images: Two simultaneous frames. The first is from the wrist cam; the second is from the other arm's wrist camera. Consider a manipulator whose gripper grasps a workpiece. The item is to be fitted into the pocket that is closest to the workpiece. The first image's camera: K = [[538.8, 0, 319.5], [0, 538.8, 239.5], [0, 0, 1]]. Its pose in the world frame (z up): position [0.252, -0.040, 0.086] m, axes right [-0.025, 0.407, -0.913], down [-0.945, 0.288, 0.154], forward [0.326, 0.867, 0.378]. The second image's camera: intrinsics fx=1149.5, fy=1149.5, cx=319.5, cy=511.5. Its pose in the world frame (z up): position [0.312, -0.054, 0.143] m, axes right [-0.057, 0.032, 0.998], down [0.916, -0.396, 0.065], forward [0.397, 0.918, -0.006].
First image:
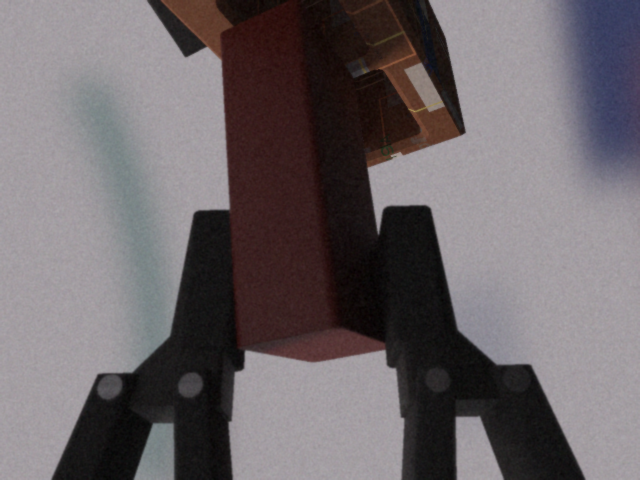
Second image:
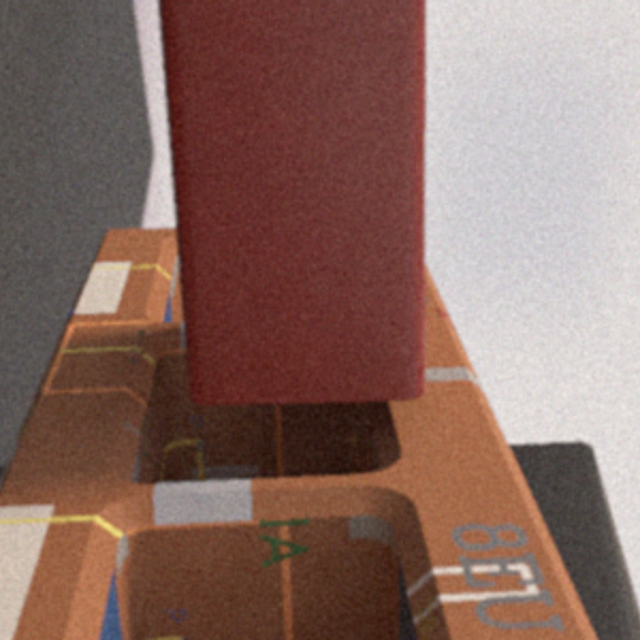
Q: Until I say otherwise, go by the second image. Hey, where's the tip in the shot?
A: (310, 353)
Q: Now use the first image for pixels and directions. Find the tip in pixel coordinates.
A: (291, 58)
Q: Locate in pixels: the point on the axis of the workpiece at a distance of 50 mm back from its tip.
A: (310, 227)
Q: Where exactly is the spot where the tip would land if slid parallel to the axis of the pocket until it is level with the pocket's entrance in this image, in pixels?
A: (291, 52)
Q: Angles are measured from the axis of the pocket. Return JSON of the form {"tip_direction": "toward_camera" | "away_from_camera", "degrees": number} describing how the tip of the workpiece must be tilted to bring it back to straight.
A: {"tip_direction": "away_from_camera", "degrees": 5}
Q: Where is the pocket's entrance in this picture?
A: (301, 31)
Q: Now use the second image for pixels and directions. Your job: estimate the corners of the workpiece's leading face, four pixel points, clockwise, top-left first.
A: (221, 317), (405, 312), (426, 400), (186, 407)
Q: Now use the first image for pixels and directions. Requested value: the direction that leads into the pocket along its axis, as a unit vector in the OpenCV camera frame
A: [-0.06, -0.90, 0.44]
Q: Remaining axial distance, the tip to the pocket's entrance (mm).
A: 2.2 mm
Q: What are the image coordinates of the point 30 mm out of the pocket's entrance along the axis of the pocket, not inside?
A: (306, 123)
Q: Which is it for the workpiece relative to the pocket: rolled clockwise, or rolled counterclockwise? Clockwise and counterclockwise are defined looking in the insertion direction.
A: Clockwise
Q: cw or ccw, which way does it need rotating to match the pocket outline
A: ccw
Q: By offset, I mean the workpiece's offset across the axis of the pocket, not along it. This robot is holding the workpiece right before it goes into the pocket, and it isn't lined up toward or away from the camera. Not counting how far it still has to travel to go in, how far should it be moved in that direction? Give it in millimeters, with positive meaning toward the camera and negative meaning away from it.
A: +7.2 mm
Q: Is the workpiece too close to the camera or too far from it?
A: Too far
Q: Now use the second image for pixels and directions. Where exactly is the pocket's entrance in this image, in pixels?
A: (255, 390)
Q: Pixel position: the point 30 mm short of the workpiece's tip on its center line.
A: (299, 62)
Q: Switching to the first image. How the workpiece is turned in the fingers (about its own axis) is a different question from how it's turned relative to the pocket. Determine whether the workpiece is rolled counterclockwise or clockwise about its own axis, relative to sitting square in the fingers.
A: Counterclockwise
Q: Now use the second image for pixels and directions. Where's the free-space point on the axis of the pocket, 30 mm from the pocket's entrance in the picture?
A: (239, 98)
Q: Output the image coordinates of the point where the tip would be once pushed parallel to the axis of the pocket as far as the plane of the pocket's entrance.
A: (310, 371)
